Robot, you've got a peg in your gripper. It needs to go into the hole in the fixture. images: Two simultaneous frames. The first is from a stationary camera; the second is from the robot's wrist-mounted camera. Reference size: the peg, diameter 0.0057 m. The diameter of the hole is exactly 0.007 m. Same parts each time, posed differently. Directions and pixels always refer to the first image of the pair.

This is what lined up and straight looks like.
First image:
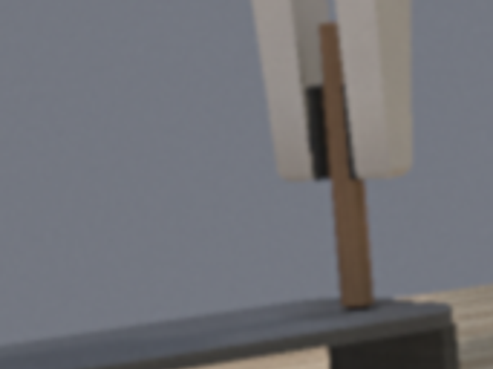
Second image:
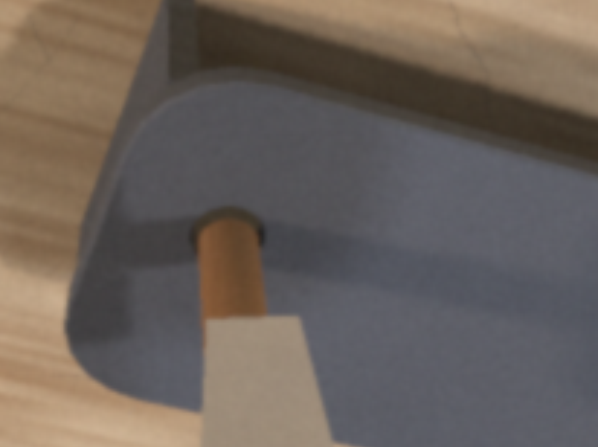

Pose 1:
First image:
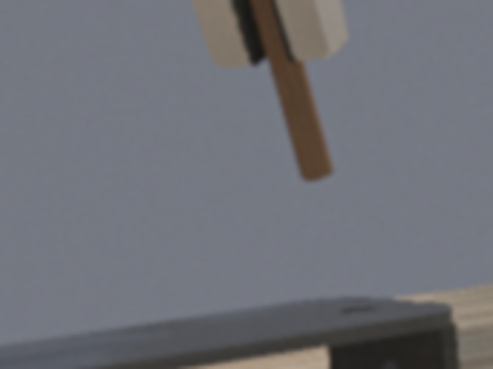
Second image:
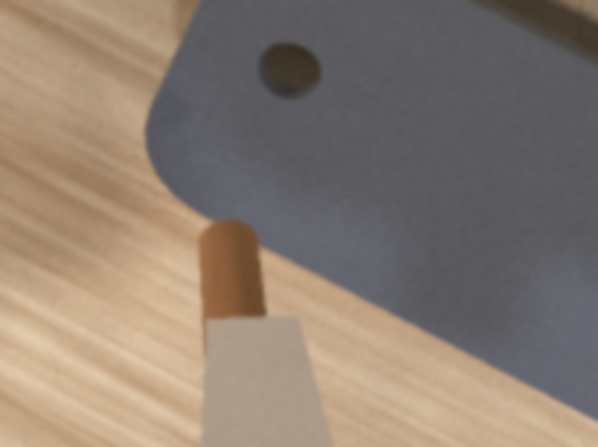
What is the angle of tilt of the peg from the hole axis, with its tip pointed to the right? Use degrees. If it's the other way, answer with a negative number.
+10

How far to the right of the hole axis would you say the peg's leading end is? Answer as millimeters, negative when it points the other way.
-4.9

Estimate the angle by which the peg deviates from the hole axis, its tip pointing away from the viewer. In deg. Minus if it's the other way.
+15
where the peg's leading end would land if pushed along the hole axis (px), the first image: [328, 308]

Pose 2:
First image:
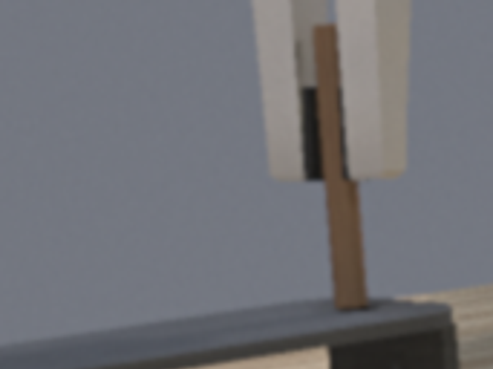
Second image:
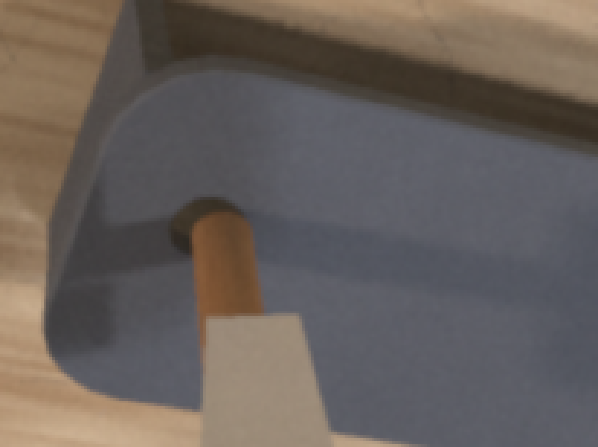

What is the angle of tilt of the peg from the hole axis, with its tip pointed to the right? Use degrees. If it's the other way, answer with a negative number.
0

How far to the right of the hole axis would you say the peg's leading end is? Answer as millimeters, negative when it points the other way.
-1.1

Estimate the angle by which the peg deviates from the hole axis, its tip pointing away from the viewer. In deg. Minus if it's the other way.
-3
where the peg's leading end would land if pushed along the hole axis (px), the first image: [351, 310]

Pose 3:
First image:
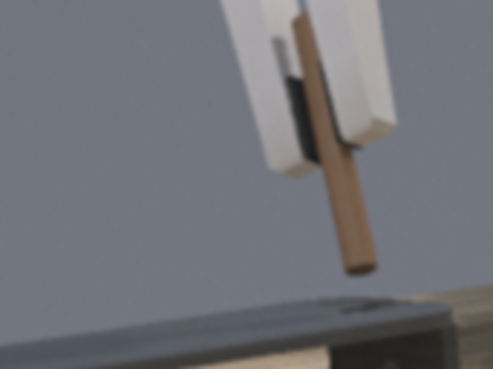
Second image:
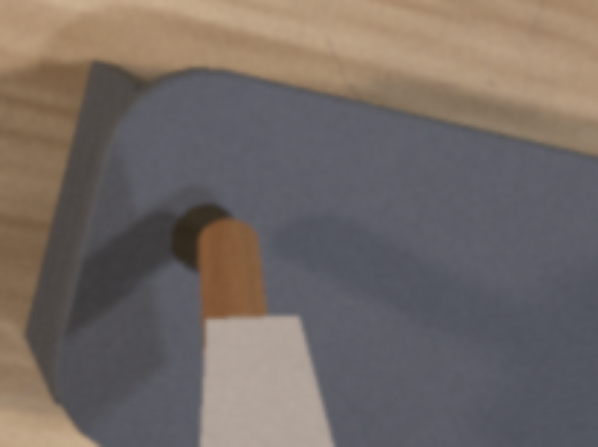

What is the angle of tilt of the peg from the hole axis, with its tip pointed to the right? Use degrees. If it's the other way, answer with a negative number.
+7

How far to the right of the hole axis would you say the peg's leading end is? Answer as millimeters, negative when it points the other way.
+1.2

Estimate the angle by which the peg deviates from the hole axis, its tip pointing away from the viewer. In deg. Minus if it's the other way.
-26
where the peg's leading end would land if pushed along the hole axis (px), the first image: [365, 309]

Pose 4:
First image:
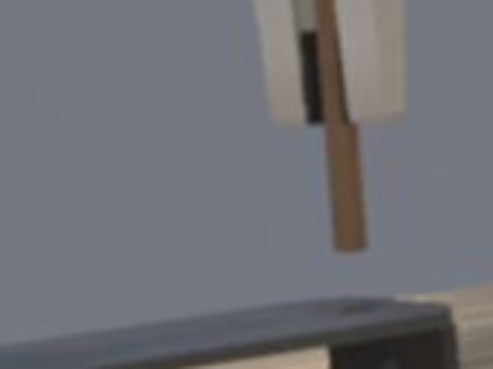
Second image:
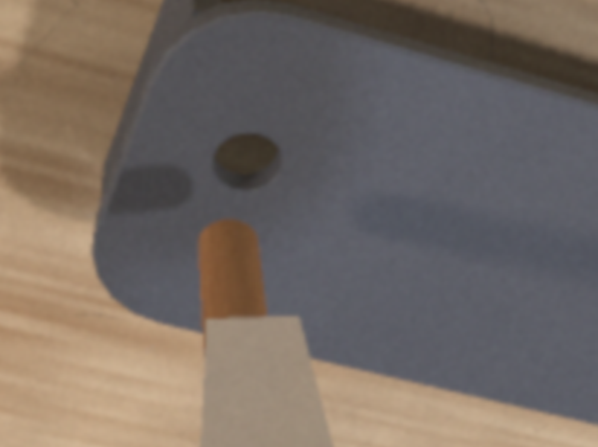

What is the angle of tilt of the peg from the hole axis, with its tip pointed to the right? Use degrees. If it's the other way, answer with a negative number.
0

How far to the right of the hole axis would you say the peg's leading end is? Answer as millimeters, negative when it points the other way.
-0.4

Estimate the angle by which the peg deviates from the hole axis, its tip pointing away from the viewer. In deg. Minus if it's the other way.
0
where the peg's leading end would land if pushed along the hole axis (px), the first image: [355, 307]

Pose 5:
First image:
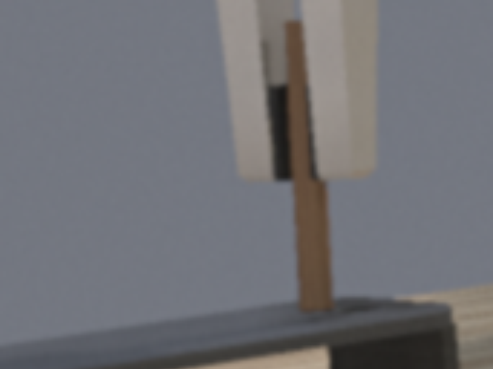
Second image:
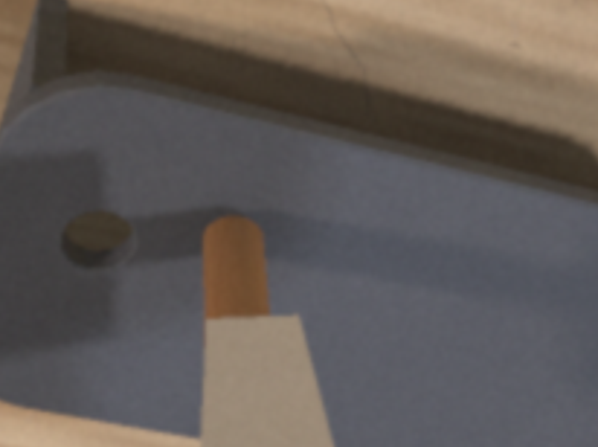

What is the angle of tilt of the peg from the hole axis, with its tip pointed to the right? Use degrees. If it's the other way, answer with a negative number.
-2

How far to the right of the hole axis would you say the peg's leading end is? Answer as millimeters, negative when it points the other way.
-6.8

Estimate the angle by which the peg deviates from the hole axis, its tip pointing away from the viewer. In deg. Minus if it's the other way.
-4
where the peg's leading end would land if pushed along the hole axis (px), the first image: [317, 319]
